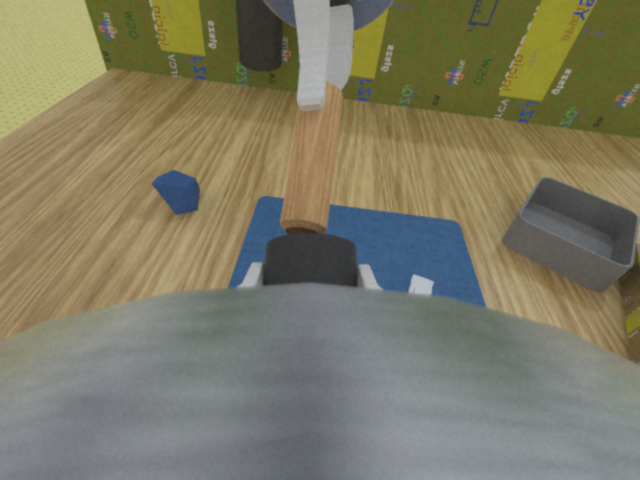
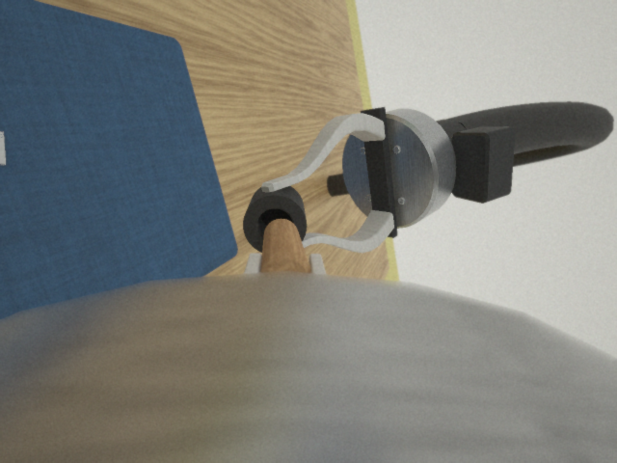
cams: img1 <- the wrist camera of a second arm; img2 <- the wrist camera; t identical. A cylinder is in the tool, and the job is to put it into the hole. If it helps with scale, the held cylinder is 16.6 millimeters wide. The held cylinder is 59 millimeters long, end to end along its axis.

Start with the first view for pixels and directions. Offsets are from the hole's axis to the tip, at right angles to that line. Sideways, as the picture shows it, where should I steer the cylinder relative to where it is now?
Further right
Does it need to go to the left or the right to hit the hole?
right
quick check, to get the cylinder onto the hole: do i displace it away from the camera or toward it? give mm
away from the camera, 2.5 mm
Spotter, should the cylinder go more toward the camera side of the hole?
No
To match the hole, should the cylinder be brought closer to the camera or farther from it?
Farther
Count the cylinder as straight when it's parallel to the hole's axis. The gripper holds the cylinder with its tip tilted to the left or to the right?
The tip is tilted to the left.
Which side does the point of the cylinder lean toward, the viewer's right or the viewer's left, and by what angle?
The viewer's left, 6°
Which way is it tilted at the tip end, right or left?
left
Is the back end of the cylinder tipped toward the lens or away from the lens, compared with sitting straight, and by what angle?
Toward the lens, 4°
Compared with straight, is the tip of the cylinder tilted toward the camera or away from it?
The tip is tilted 4° away from the camera.
